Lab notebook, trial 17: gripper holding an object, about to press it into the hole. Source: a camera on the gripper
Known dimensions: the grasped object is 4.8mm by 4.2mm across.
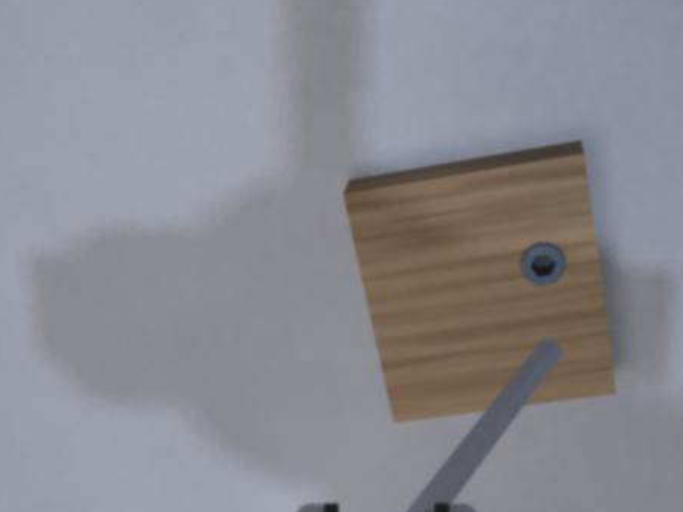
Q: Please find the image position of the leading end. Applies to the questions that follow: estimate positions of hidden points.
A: (549, 349)
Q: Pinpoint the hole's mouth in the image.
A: (543, 265)
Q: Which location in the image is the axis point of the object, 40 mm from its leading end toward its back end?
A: (450, 479)
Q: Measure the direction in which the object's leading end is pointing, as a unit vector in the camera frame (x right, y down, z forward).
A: [0.45, -0.46, 0.76]
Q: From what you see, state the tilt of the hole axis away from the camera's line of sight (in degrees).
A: 21°
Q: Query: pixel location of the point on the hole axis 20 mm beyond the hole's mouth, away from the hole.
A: (546, 305)
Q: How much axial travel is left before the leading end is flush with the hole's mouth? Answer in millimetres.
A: 37.7 mm
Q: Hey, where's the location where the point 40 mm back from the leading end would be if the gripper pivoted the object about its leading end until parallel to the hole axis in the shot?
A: (559, 473)
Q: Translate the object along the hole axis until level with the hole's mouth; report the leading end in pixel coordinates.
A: (543, 268)
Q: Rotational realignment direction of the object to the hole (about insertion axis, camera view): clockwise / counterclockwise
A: counterclockwise
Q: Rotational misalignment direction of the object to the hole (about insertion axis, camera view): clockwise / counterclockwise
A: clockwise
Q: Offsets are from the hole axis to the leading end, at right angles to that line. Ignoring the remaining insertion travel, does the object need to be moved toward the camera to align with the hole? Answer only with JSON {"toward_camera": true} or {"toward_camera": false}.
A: {"toward_camera": true}
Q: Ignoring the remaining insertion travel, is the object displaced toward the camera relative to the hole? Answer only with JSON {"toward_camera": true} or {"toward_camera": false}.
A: {"toward_camera": false}
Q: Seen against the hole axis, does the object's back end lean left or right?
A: left
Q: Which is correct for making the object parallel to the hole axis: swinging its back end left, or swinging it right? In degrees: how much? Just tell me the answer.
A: right, 22°
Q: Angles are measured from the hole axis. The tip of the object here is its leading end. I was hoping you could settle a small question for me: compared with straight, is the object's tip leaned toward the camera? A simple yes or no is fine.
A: Yes
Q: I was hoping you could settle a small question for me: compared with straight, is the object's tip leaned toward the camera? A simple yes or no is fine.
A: Yes
